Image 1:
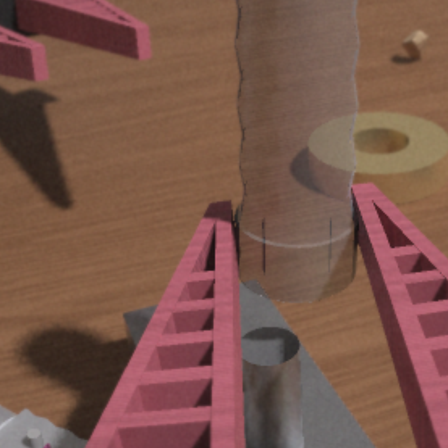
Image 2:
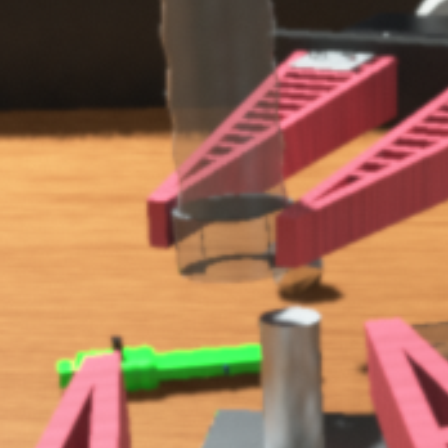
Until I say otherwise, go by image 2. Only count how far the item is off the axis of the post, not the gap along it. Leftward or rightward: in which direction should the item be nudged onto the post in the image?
Rightward
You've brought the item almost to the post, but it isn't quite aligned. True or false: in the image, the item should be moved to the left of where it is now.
False
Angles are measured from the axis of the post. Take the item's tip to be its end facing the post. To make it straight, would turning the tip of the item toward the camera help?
No
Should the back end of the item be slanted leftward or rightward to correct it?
It should be slanted rightward.
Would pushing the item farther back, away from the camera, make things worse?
No
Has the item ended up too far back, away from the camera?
No
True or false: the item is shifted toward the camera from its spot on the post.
True
